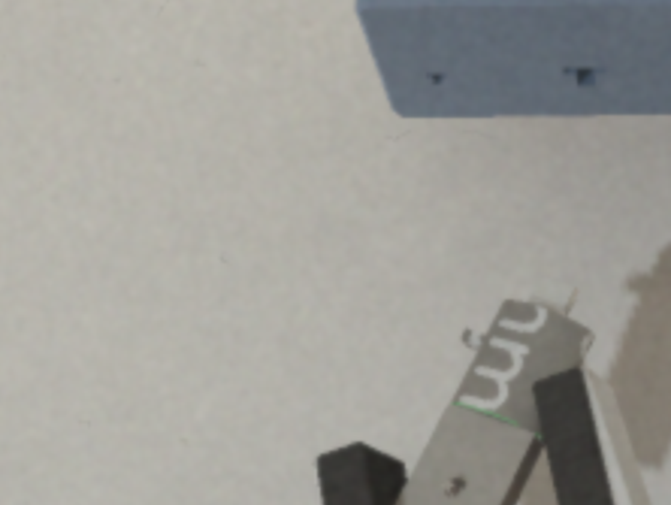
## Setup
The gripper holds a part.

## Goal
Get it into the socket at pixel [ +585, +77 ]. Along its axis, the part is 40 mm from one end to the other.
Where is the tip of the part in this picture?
(564, 288)
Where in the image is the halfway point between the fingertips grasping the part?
(465, 422)
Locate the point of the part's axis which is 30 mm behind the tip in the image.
(468, 478)
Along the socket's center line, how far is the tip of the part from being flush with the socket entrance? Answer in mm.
27.8 mm
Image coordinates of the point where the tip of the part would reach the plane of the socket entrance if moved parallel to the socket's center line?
(569, 116)
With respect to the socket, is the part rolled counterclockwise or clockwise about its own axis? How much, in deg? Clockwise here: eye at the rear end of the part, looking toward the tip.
Can't tell exactly from this view: somewhere between 2° clockwise and 34° counterclockwise. I'd look again from closer, or from another side.
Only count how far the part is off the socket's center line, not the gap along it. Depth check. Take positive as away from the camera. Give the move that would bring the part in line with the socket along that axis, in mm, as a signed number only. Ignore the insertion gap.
-13.6
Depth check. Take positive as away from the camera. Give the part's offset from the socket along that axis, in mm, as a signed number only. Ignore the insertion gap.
+13.6
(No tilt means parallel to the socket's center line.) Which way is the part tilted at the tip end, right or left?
Right
